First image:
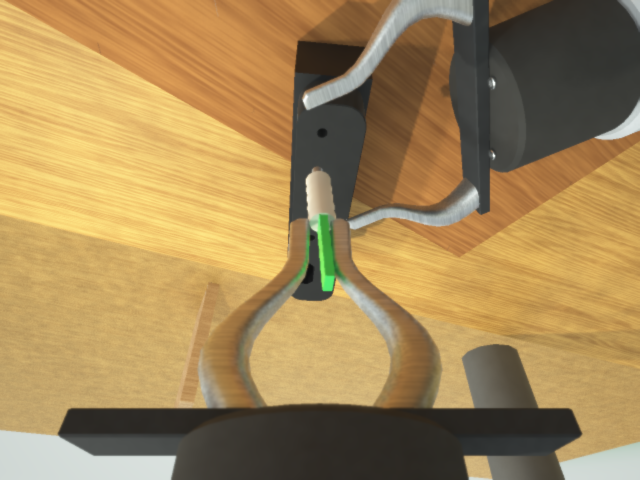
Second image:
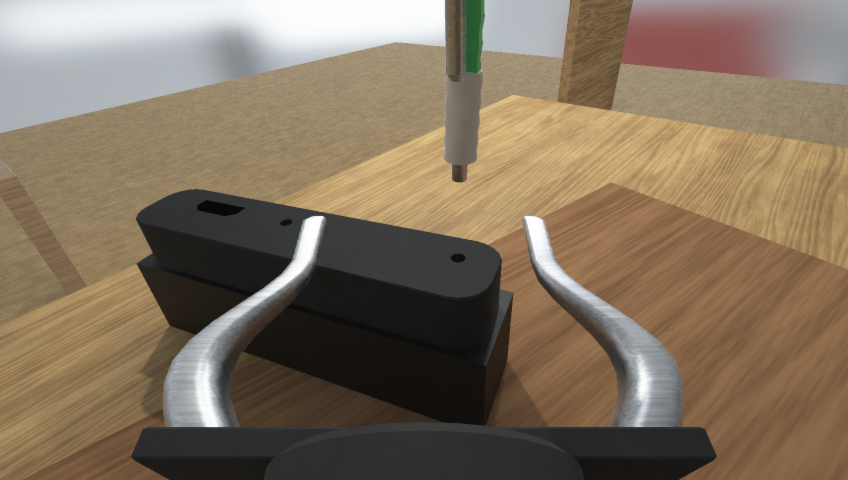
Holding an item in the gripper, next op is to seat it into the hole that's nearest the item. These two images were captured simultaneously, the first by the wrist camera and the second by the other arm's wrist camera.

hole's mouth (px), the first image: (322, 133)
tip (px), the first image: (317, 171)
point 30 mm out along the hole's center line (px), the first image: (322, 173)
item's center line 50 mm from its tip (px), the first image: (326, 259)
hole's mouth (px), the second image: (458, 257)
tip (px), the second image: (459, 178)
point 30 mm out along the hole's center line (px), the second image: (457, 176)
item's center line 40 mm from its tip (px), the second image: (466, 37)
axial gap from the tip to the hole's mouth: 28.3 mm
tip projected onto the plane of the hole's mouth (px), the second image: (459, 254)
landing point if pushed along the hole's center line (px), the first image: (317, 133)

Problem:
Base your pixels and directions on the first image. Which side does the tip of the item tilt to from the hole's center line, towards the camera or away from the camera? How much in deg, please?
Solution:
away, 3.6 degrees

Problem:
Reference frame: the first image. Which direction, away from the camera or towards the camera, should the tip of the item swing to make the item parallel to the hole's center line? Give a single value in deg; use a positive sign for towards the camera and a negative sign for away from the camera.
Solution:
3.6

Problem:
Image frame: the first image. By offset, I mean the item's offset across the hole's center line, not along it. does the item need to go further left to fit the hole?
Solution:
no

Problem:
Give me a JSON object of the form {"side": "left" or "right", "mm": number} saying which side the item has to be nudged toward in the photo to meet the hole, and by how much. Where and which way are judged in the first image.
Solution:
{"side": "right", "mm": 2.2}

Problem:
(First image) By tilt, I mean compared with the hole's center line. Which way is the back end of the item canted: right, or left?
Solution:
It's canted right.

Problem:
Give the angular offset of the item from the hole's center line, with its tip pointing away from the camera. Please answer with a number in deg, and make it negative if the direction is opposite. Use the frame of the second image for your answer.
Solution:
4.4

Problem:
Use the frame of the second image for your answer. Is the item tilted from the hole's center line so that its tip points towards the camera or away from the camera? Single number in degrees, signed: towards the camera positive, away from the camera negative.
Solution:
-4.4
